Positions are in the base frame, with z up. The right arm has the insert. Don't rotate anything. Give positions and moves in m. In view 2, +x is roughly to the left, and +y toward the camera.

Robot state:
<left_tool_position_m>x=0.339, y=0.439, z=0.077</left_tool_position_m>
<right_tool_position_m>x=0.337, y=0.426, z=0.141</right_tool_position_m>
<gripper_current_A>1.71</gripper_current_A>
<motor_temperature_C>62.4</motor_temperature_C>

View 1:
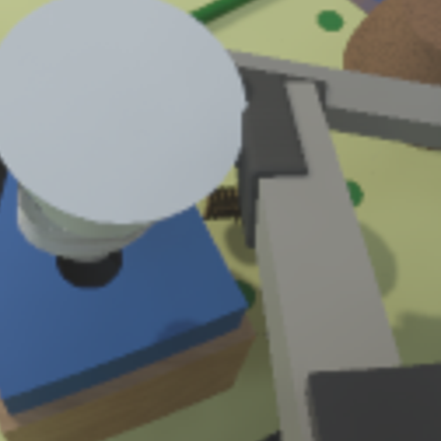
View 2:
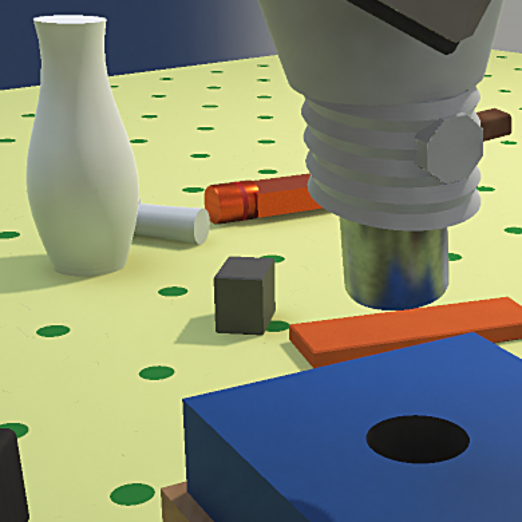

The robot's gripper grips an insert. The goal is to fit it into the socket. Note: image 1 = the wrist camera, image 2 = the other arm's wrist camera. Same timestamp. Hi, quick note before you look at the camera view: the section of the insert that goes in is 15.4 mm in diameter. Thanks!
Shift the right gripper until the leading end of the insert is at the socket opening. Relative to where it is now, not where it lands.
x=-0.004, y=-0.001, z=-0.025
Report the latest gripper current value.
1.71 A
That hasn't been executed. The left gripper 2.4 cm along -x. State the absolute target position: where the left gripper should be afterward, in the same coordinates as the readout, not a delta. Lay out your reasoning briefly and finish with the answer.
Now at x=0.339, y=0.439, z=0.077
Move by x=-0.024, y=0.000, z=0.000
x: 0.339 - 0.024 = 0.315
y: 0.439 + 0.000 = 0.439
z: 0.077 + 0.000 = 0.077
Final answer: x=0.315, y=0.439, z=0.077
